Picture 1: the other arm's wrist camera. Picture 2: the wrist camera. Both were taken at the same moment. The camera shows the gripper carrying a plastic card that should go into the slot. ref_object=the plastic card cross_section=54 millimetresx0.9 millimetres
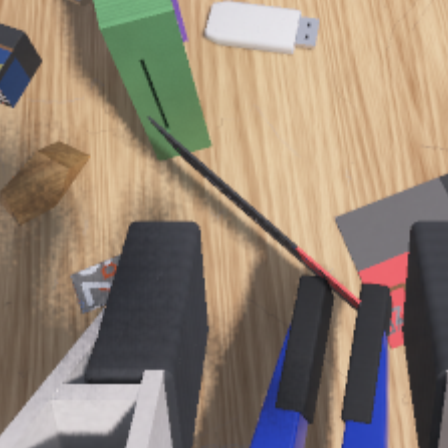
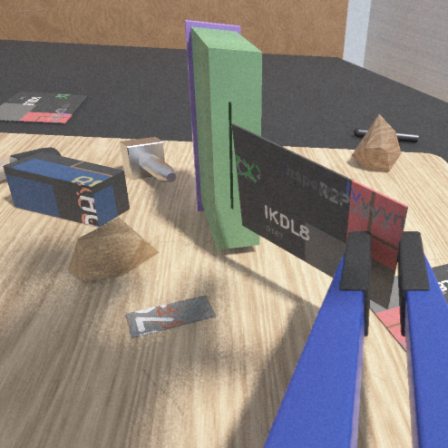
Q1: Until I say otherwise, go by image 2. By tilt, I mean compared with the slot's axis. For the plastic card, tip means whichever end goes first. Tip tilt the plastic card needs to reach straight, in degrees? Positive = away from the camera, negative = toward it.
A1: +18°
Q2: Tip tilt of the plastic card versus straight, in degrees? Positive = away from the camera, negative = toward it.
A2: -18°
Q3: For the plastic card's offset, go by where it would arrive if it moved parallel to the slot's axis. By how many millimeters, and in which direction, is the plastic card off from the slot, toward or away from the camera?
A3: 3.2 mm away from the camera
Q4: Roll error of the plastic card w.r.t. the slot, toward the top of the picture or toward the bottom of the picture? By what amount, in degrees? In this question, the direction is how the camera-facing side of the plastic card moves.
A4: 8° down
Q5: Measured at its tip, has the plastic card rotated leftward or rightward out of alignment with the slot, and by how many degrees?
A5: Leftward, 27°
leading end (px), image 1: (167, 139)
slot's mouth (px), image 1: (156, 99)
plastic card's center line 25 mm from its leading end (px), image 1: (220, 185)
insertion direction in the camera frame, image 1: [-0.29, -0.84, 0.45]
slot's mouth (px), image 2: (231, 159)
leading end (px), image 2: (237, 178)
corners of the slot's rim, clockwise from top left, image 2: (228, 104), (231, 104), (233, 208), (230, 208)
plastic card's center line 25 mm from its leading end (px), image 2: (279, 200)
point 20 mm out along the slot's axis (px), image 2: (239, 176)
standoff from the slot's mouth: 14.6 mm
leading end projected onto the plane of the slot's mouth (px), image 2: (231, 166)
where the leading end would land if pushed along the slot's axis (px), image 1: (158, 103)
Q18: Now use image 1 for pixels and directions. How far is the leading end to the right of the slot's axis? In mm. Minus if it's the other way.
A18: 0.4
